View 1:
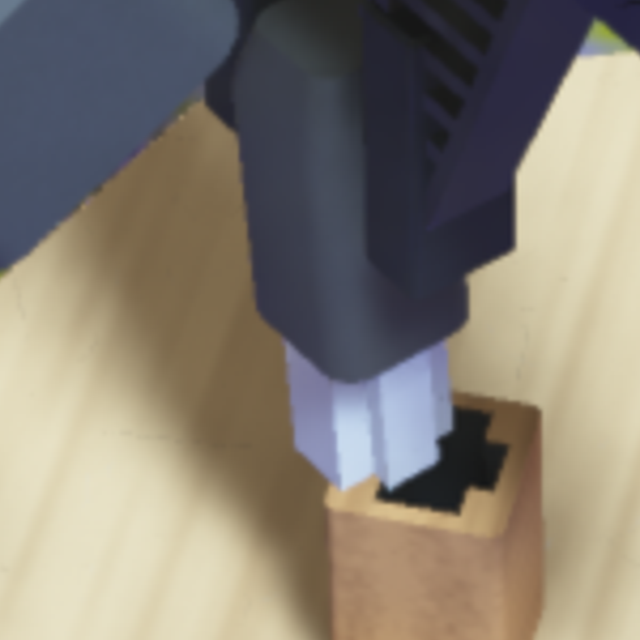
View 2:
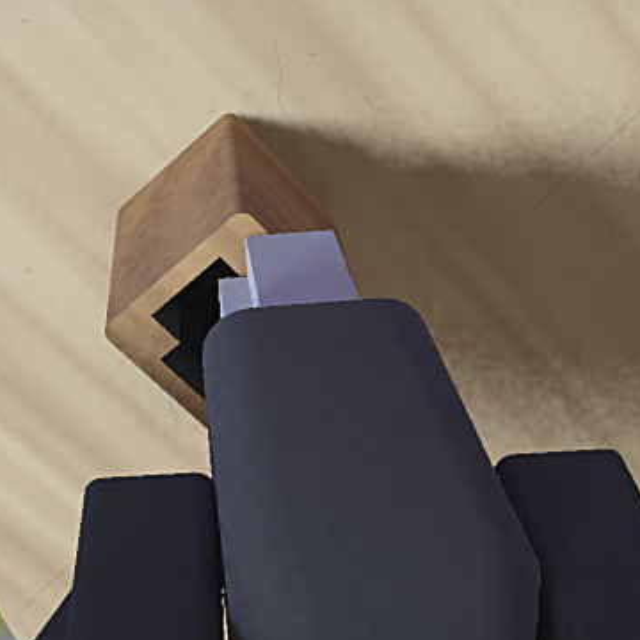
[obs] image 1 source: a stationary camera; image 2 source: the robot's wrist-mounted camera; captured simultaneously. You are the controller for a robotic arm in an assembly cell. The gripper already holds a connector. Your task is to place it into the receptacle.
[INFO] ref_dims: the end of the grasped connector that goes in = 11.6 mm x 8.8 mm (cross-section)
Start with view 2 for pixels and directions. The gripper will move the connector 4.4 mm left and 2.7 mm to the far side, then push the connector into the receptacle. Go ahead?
No. Twist the connector 39° counterclockwise, as seen from its back end. Then make that move, and guide it straight in.

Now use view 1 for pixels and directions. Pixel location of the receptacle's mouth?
[433, 456]

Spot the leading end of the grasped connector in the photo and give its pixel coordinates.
[374, 440]

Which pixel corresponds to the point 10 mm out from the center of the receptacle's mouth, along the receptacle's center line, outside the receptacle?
[431, 372]

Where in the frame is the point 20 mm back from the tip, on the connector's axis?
[358, 268]

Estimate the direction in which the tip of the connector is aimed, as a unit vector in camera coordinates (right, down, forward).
[0.14, 0.77, 0.62]

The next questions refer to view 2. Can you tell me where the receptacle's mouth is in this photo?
[238, 337]

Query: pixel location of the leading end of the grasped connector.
[290, 302]

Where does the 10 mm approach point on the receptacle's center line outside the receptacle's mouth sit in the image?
[244, 403]

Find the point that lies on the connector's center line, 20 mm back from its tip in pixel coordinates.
[325, 435]

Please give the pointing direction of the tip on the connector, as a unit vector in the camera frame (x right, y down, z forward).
[-0.08, -0.50, 0.86]

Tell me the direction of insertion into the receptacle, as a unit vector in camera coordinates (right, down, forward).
[-0.05, -0.52, 0.85]

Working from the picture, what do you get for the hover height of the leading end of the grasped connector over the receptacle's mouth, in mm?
0.4

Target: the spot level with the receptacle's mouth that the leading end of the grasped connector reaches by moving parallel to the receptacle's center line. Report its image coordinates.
[290, 299]

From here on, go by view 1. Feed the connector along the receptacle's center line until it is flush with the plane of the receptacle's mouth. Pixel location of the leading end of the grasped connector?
[374, 443]
